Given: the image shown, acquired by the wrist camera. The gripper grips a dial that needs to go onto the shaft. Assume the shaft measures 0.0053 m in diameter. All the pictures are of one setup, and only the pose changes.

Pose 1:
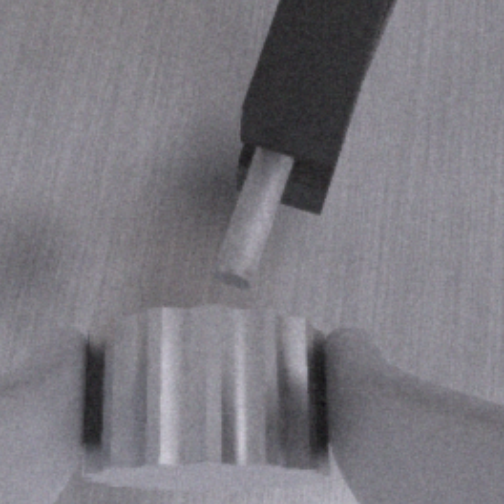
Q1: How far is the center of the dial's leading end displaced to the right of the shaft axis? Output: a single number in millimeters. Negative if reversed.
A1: -0.7
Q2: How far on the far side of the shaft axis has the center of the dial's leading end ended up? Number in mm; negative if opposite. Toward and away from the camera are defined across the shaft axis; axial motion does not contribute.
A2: 4.3
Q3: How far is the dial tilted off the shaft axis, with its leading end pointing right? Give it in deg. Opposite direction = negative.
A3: -19

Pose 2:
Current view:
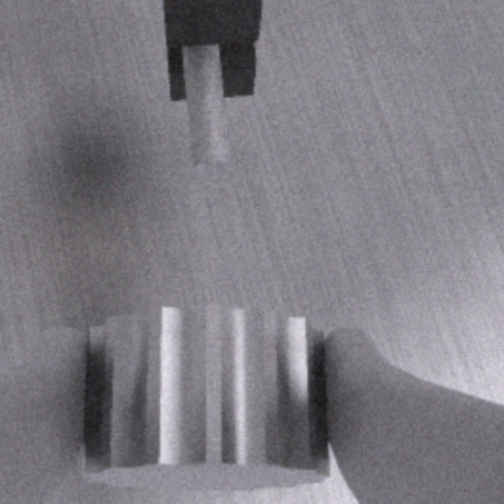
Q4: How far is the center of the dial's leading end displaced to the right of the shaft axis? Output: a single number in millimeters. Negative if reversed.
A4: -2.7
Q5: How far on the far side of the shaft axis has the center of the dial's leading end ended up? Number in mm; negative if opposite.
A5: 1.0
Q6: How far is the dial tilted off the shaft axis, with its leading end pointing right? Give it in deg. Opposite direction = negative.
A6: 5

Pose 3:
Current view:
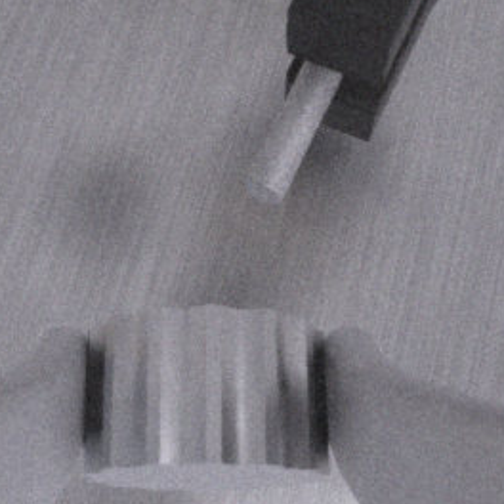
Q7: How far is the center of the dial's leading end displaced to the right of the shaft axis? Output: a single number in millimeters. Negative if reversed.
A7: 1.7
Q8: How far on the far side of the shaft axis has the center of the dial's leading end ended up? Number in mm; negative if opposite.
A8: 10.7
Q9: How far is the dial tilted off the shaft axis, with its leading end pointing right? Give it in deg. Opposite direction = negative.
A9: -25

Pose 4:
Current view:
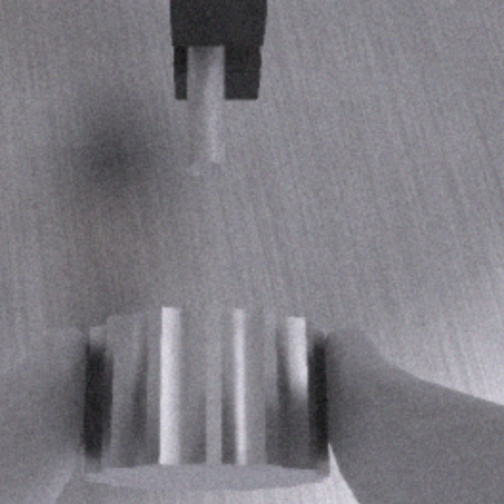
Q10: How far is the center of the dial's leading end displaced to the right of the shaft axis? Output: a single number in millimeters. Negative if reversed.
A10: 0.0
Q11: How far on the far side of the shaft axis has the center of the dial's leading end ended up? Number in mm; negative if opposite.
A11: 0.0
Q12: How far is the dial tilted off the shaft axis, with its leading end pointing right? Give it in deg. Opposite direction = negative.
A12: 0

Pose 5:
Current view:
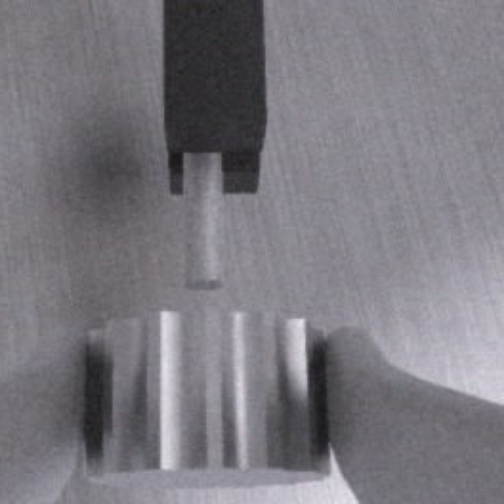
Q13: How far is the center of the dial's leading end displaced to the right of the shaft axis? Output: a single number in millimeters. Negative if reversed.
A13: -0.1
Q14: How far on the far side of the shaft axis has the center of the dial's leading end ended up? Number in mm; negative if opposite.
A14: 0.1
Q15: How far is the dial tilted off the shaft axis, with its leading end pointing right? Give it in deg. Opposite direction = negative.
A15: 0
